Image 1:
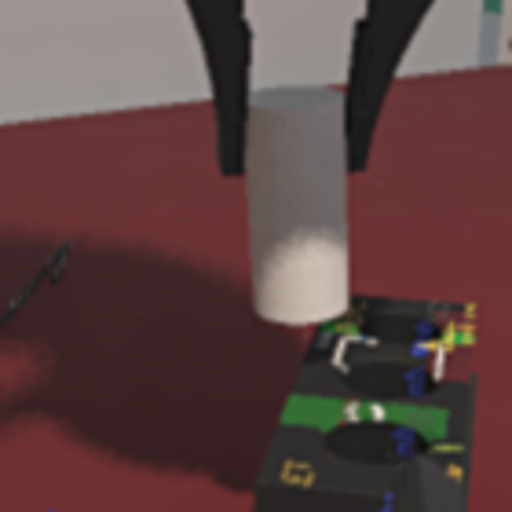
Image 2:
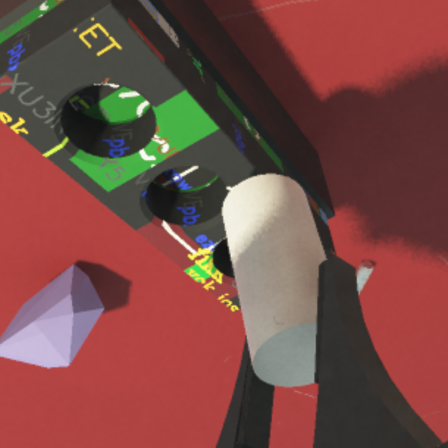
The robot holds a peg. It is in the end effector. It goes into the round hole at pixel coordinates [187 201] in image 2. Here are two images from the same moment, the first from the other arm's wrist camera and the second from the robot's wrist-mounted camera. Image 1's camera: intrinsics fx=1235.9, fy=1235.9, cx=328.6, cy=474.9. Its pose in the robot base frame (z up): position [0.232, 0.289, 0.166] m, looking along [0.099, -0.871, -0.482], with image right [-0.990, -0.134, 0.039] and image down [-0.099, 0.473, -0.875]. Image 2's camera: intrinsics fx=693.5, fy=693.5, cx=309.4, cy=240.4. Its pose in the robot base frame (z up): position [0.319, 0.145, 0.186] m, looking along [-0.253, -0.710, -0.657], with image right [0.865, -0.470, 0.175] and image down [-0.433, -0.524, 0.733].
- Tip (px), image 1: (301, 304)
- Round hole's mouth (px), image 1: (390, 375)
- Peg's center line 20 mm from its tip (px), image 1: (297, 217)
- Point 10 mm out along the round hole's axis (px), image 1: (392, 334)
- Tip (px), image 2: (264, 207)
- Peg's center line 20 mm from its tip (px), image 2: (280, 266)
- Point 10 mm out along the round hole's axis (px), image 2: (189, 228)
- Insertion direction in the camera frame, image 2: [-0.17, -0.73, 0.66]
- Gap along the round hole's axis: 14.3 mm
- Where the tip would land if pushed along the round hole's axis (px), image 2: (257, 168)
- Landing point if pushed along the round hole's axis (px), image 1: (299, 364)

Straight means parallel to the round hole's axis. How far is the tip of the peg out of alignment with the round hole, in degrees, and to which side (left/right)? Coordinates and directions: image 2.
3 degrees, left

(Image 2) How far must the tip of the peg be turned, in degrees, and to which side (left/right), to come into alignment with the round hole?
3 degrees, right

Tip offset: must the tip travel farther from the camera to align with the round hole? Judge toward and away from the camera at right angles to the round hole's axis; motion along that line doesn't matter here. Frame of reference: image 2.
Yes

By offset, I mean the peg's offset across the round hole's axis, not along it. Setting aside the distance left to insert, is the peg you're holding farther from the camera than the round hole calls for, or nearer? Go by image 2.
Nearer

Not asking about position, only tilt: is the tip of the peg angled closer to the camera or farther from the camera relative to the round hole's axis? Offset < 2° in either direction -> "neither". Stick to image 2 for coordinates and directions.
Farther

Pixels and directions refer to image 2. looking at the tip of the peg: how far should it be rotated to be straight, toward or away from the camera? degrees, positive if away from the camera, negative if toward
-3°
